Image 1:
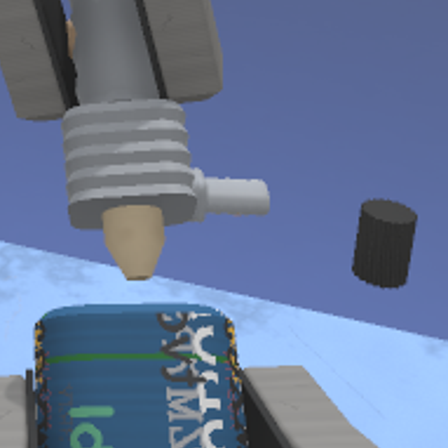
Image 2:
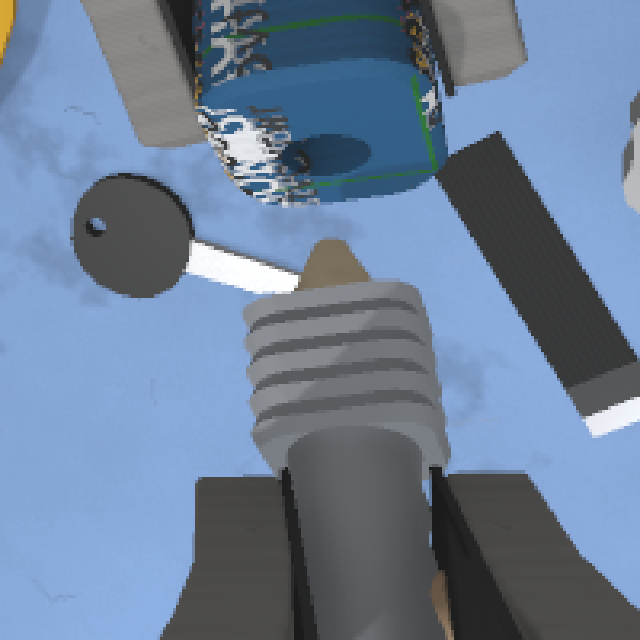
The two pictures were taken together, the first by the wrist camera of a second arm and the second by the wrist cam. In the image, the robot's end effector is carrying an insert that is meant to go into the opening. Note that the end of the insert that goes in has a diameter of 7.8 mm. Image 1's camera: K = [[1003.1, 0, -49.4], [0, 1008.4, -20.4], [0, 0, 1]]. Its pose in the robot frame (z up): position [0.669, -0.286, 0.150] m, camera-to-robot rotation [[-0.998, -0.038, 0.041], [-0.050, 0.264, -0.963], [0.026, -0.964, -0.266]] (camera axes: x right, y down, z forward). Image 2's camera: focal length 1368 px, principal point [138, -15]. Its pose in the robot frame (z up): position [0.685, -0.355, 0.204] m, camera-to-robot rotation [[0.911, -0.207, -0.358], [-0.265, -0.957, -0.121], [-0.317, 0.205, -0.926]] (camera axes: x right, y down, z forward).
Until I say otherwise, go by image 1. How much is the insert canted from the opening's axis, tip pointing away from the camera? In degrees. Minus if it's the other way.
3
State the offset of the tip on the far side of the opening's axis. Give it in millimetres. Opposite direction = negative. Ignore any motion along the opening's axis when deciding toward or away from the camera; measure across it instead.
4
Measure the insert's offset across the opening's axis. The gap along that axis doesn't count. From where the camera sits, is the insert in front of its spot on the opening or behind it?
behind
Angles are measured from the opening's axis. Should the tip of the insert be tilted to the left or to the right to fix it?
The tip should be tilted to the left.
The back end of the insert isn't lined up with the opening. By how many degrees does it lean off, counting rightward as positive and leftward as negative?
-2°
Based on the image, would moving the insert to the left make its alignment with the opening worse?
No
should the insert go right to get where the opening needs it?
no
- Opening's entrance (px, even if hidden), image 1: [135, 331]
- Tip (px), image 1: [138, 278]
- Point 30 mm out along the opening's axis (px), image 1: [119, 99]
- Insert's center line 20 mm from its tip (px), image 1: [122, 127]
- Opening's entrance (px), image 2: [325, 157]
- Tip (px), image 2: [329, 245]
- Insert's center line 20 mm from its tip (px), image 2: [353, 449]
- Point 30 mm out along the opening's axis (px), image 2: [352, 470]
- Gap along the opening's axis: 7 mm
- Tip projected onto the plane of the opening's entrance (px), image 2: [324, 179]
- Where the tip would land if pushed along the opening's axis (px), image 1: [143, 338]
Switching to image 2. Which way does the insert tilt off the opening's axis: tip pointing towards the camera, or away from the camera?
Away
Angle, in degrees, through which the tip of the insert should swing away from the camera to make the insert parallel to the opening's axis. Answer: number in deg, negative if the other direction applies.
-3
